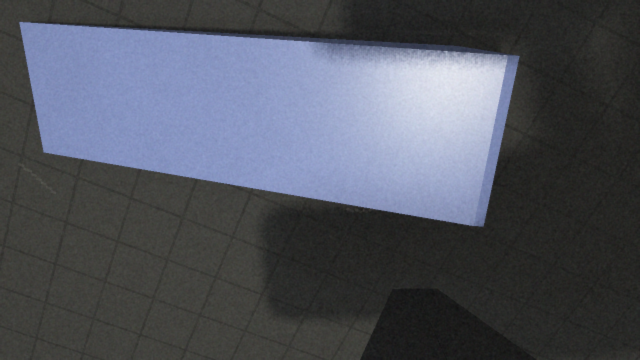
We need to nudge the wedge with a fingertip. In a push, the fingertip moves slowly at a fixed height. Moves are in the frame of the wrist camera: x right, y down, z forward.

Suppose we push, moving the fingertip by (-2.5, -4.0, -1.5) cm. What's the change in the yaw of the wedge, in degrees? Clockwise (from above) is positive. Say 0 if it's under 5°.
-7

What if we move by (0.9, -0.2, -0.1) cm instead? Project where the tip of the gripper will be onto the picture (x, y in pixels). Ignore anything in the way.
(445, 287)
